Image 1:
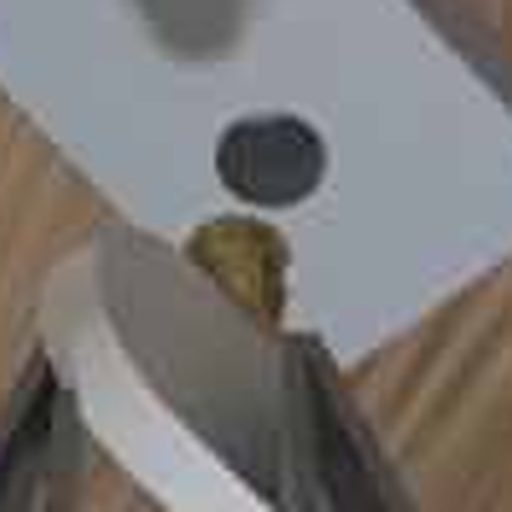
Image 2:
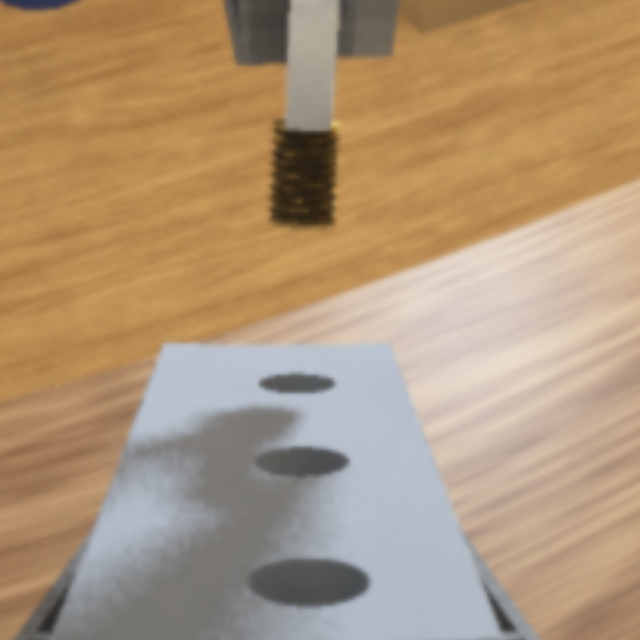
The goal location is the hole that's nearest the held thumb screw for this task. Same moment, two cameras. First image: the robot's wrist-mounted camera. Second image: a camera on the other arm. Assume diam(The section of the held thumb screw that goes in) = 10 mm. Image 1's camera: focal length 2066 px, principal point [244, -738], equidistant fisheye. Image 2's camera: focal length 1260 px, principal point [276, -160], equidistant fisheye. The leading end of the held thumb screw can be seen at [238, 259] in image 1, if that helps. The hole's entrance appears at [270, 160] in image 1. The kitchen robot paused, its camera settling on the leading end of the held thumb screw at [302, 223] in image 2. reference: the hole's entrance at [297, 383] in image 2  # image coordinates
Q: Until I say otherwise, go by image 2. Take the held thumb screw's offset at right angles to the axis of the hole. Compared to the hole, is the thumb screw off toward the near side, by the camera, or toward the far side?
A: Toward the near side, 3 mm.

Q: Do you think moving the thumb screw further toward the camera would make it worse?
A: Yes

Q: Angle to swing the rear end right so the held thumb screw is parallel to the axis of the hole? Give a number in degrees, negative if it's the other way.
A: -3

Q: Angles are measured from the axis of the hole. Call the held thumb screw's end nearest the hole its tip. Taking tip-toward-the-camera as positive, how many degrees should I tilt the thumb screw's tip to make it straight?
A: 2 degrees

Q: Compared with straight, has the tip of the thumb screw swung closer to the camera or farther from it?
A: farther

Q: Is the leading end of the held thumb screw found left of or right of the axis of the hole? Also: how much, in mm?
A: Right, 1 mm
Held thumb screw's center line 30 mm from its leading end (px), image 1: [195, 438]
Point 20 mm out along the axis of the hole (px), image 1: [264, 253]
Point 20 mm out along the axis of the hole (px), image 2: [297, 249]
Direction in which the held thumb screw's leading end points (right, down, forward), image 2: [-0.04, 0.99, -0.11]
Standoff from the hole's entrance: 24 mm
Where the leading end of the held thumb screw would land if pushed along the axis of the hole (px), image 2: [301, 388]
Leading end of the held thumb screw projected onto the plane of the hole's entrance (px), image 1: [249, 146]

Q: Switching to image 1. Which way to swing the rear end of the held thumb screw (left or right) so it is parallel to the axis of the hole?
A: Right

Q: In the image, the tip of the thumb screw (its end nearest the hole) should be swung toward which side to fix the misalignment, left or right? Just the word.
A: left
